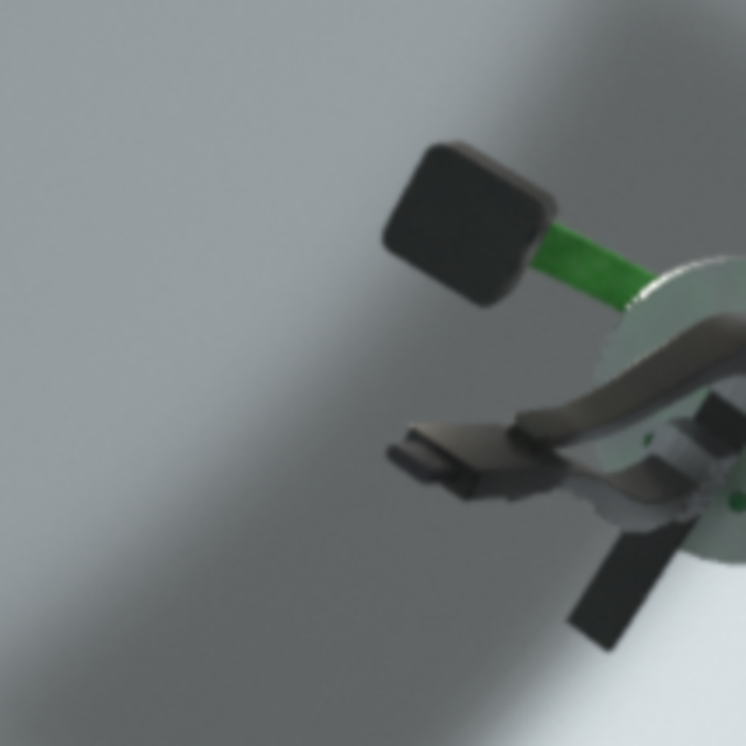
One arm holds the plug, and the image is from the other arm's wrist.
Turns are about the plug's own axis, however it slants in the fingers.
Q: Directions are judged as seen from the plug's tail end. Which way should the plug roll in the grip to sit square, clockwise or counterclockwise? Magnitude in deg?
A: 4 deg counterclockwise
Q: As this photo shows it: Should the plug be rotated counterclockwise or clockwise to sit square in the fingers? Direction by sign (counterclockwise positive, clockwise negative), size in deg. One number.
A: -4
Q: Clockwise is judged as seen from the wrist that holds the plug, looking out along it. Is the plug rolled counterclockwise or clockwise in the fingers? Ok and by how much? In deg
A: 4 deg clockwise
